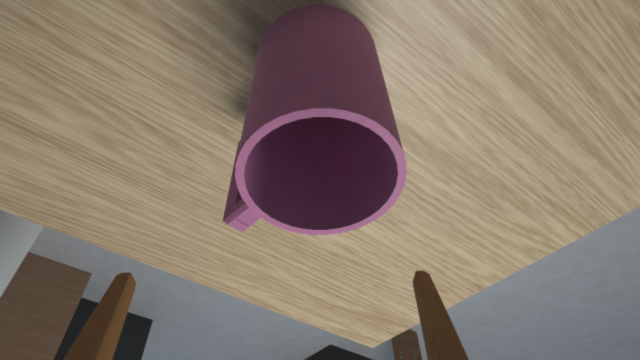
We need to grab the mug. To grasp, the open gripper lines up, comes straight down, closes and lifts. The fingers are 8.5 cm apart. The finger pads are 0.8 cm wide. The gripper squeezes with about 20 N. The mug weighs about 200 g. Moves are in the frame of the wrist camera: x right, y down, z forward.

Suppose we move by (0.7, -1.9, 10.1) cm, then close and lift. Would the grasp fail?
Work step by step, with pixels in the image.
Open fingertips: (230, 199) and (385, 199)
Their height above the table: 5.9 cm
Way in: clear.
The fingers overlap it by 2.5 cm from their tips.
They only catch its edge, so the first finger pushes it aside.
Answer: Yes.

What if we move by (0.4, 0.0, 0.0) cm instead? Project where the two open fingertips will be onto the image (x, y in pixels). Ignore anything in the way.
(146, 278) and (426, 276)

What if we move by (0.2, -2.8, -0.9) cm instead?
(124, 187) and (427, 187)

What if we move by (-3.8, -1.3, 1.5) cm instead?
(41, 230) and (294, 229)

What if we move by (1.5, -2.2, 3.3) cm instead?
(212, 199) and (434, 199)

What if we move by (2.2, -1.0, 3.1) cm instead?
(229, 231) and (452, 230)

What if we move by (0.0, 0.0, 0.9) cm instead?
(145, 271) and (408, 270)
